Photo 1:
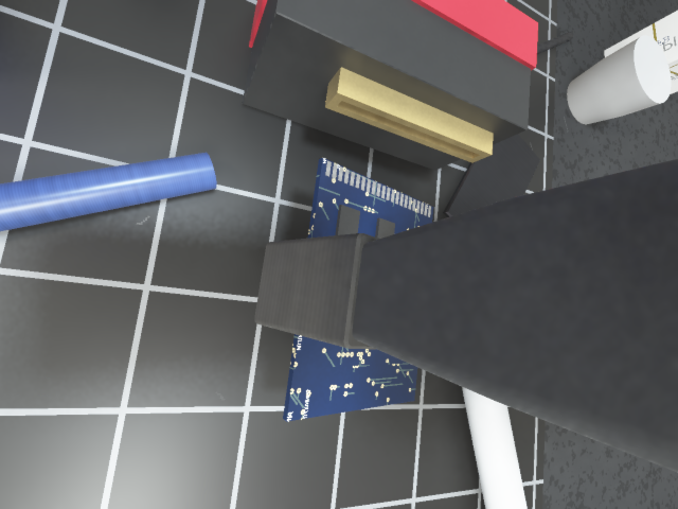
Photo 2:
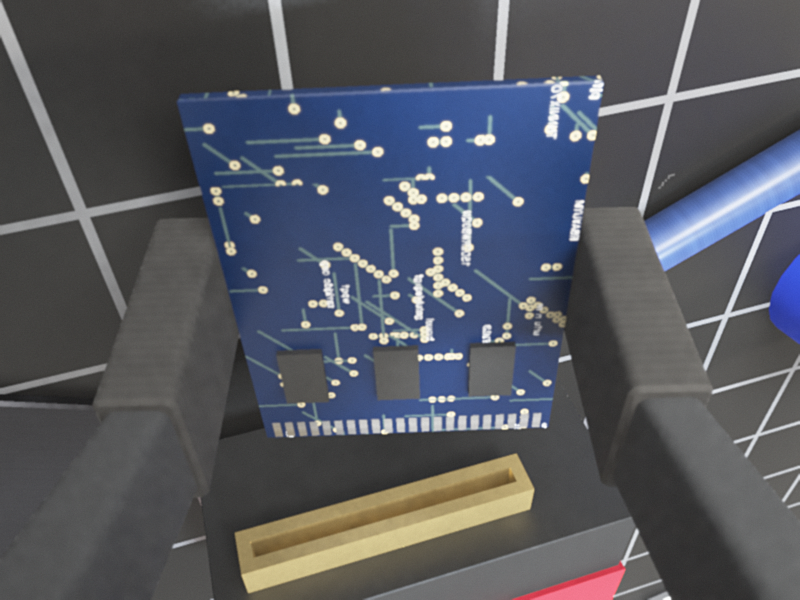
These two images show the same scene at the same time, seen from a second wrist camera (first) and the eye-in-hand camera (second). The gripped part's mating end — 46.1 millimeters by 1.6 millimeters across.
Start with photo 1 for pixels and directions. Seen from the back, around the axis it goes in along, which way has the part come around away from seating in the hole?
Clockwise
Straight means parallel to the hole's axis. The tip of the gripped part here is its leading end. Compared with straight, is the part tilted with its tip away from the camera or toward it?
It's tilted with its tip toward the camera.
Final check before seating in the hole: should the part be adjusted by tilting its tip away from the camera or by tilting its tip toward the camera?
It should be adjusted by tilting its tip 2.1° away from the camera.
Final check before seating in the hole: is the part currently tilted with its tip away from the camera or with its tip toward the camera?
It is tilted with its tip 2.1° toward the camera.
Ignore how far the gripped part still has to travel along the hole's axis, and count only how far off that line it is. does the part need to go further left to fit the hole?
no
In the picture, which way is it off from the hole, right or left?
left
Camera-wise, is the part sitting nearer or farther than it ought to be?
farther
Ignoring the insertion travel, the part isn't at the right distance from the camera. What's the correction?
Bring it closer to the camera.
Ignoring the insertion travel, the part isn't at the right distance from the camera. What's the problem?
It's too far from the camera.
